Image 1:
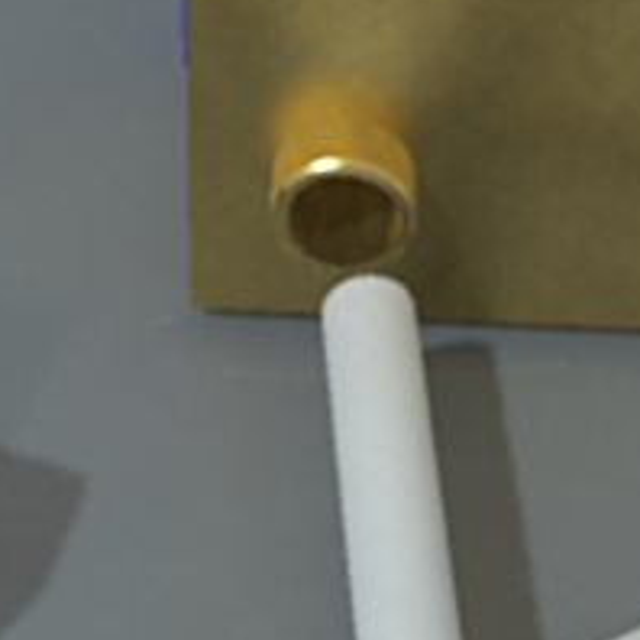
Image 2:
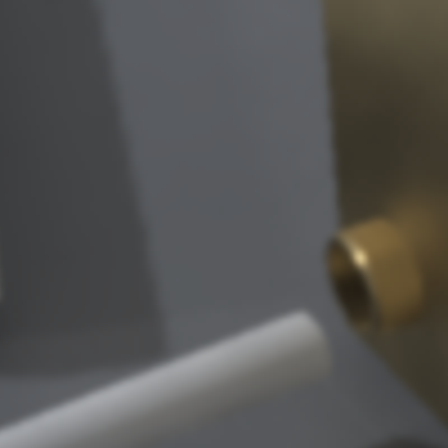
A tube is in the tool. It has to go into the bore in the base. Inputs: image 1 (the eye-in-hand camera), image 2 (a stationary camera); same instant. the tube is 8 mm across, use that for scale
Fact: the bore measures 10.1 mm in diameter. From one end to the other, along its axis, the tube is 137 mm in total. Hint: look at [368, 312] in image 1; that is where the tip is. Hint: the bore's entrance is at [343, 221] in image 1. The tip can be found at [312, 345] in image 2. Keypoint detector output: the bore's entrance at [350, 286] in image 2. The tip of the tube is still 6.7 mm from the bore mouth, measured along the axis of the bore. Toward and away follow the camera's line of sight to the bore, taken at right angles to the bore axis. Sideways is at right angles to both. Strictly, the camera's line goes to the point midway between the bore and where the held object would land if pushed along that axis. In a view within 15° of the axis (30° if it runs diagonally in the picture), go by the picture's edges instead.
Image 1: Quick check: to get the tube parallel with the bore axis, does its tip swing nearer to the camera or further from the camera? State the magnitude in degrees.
0°

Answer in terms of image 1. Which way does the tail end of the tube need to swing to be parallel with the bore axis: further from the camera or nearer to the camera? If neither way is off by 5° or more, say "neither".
neither

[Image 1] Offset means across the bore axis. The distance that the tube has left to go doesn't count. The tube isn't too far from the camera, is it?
Yes, it is.

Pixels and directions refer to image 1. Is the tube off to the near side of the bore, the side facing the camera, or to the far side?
far

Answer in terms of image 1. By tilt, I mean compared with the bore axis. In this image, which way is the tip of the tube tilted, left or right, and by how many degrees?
Left, 5 degrees

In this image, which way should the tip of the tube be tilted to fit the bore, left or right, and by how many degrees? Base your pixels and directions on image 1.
Right, 5 degrees
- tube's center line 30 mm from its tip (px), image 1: [399, 563]
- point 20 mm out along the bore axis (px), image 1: [343, 378]
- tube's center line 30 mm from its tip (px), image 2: [90, 434]
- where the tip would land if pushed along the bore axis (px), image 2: [362, 328]
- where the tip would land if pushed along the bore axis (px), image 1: [367, 262]

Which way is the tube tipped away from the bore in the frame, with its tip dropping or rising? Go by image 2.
rising

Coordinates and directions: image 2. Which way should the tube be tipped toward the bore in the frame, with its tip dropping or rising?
dropping

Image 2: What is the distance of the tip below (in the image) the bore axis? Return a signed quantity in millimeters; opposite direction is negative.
4.9

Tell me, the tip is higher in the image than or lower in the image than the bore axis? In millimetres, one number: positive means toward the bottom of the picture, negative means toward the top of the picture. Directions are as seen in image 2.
4.9
